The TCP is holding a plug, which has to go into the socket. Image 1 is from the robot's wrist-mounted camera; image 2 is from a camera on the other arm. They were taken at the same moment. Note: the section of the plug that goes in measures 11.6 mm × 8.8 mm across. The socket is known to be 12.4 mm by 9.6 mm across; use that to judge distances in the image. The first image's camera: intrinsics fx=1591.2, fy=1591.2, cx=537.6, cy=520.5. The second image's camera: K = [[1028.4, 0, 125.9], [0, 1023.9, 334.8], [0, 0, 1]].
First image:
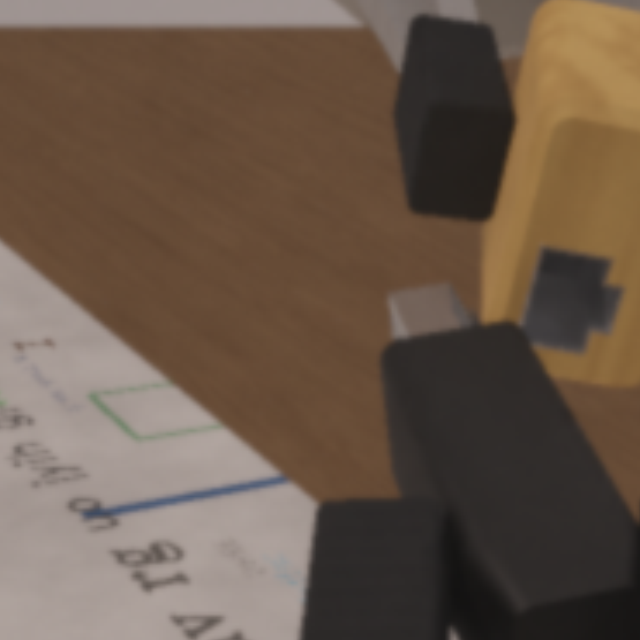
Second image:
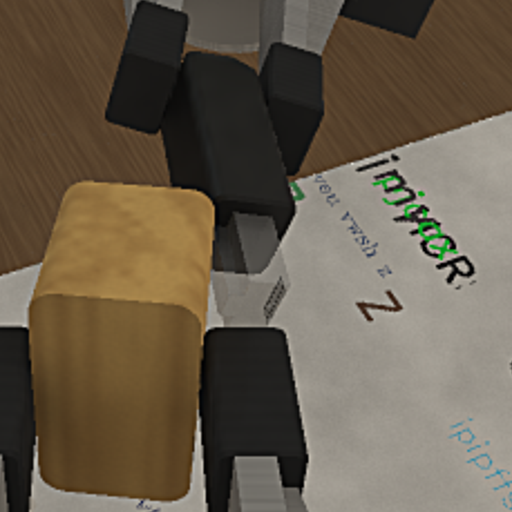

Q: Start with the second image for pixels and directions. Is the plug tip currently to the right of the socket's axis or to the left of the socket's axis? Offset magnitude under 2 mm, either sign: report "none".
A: right
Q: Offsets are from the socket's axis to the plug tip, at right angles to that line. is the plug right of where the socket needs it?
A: yes
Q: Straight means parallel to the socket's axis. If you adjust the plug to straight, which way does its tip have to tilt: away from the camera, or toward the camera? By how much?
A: Toward the camera, 10.0 degrees
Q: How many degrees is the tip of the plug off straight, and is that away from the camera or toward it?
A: 10.0°, away from the camera
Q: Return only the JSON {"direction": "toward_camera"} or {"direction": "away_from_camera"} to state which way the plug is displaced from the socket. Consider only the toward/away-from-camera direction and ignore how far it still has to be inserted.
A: {"direction": "away_from_camera"}
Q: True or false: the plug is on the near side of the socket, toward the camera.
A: False
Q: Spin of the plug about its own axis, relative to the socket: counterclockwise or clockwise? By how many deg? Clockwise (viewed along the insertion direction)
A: counterclockwise, 14.3 degrees
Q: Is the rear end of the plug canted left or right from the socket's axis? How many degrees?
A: left, 13.3 degrees
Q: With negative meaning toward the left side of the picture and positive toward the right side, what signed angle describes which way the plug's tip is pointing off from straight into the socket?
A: +13.3°
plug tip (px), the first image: x=423, y=335
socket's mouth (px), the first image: x=563, y=301
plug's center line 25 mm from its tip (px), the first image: x=481, y=454
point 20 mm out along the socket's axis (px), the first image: x=569, y=412
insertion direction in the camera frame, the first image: [-0.02, -0.67, 0.75]
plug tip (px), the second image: x=257, y=308
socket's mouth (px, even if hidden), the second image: x=155, y=315
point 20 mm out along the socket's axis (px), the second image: x=168, y=237
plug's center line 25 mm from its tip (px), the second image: x=230, y=196
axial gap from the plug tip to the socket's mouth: 7.1 mm
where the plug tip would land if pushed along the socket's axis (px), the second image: x=255, y=338
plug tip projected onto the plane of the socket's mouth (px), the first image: x=425, y=298
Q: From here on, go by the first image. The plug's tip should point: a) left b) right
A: b
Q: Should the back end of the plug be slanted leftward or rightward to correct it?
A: It should be slanted leftward.
